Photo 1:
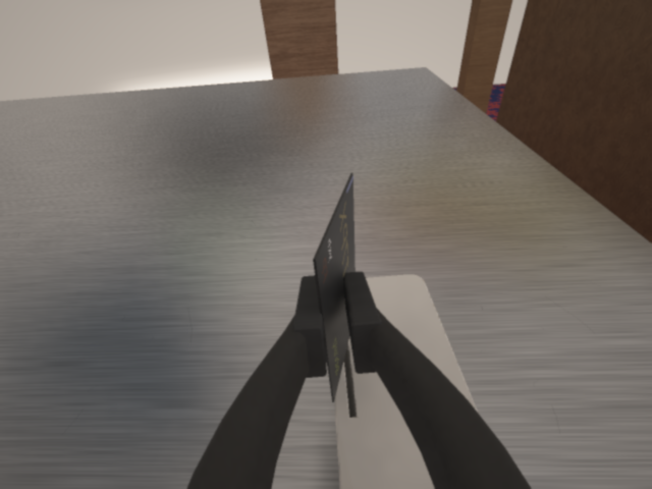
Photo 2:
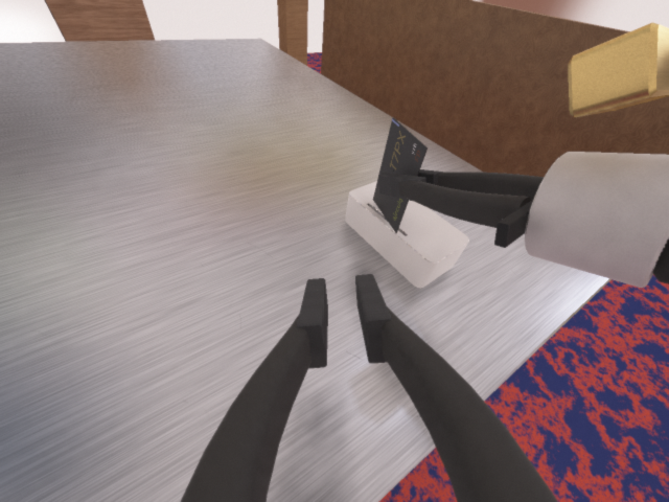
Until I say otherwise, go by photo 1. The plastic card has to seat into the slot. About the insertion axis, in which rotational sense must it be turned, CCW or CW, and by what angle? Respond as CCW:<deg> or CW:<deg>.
CCW:17

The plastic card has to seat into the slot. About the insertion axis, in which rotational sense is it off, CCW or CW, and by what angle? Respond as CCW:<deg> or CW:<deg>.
CW:17

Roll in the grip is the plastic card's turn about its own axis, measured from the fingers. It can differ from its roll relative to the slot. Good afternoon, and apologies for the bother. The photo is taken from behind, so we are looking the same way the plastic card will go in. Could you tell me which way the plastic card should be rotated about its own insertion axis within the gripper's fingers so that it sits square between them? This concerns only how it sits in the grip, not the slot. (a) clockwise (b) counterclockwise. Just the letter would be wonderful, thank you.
b

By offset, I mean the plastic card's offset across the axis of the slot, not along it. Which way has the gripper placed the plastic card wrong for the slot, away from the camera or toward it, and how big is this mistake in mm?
Away from the camera, 3.7 mm.
